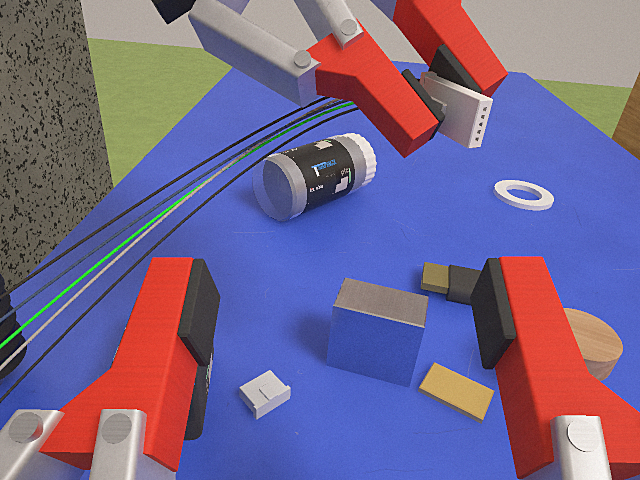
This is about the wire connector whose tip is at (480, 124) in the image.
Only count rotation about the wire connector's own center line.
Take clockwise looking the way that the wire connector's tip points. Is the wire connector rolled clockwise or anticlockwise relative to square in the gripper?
Anticlockwise

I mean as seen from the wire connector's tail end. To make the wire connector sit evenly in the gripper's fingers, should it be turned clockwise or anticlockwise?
Clockwise

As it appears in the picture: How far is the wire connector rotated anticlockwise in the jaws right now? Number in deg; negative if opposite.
-31
